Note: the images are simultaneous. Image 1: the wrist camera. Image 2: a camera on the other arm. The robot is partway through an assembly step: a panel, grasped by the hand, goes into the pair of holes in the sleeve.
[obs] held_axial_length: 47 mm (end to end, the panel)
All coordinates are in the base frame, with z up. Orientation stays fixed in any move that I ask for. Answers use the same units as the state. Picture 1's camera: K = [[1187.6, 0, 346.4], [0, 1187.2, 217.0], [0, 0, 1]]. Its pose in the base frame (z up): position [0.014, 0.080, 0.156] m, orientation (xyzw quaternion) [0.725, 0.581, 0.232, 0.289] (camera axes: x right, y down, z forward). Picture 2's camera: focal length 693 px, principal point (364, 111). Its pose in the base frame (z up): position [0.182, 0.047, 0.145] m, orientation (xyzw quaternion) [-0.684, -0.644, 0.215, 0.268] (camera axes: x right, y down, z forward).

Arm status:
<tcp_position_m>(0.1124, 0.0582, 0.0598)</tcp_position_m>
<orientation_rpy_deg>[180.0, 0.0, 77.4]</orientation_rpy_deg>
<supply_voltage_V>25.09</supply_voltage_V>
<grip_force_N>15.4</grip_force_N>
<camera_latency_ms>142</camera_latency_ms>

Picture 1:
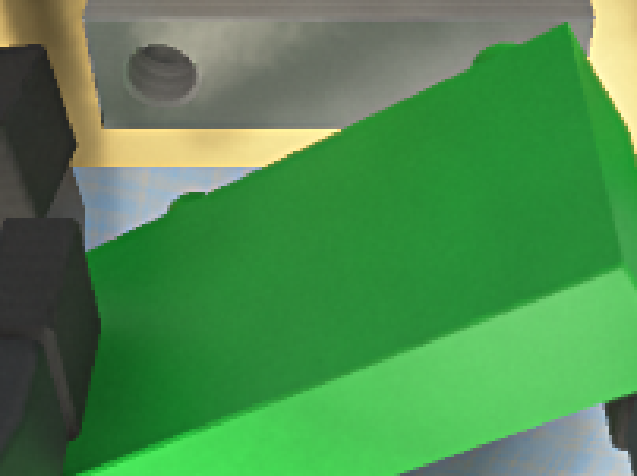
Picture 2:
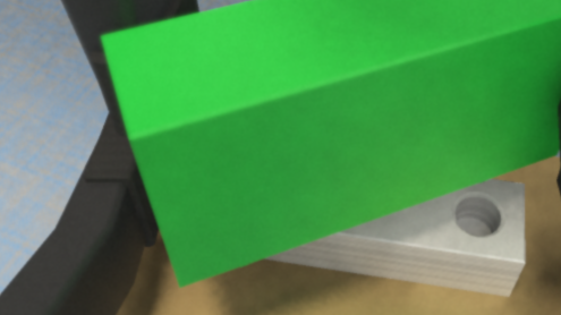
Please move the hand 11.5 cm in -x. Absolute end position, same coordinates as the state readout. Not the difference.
(-0.0026, 0.0582, 0.0598)
